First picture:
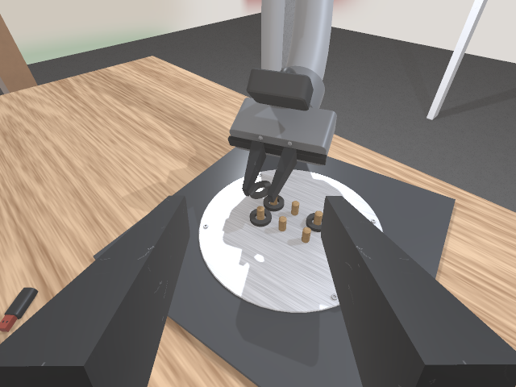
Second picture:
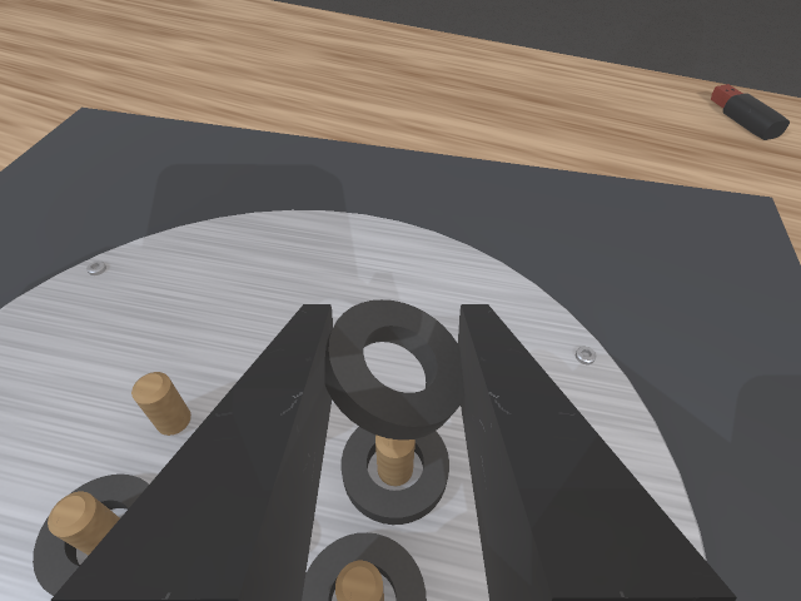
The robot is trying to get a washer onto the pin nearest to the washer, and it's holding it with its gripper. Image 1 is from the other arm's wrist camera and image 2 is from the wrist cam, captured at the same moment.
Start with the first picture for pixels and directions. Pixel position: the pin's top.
(260, 207)

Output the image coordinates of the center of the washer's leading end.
(261, 191)

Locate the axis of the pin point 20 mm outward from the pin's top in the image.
(260, 194)

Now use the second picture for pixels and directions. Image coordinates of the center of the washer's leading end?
(390, 373)

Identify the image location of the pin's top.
(395, 436)

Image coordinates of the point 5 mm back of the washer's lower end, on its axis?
(400, 358)

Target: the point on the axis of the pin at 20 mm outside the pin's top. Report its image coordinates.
(395, 387)

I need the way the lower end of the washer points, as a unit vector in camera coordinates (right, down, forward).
[-0.36, 0.62, 0.70]

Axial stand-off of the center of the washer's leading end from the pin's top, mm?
25 mm

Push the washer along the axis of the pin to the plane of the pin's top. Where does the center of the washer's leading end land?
(391, 436)

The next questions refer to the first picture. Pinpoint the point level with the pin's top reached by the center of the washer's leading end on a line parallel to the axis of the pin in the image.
(261, 207)

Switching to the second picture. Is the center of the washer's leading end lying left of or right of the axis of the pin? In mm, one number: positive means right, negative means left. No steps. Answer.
-1

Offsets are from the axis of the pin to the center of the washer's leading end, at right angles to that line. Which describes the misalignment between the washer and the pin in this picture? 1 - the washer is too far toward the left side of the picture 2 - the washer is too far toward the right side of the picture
1

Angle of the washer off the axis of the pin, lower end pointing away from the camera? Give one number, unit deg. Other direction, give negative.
0

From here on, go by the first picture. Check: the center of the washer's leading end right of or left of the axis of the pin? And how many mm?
1 mm right

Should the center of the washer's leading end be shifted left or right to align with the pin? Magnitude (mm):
1 mm left
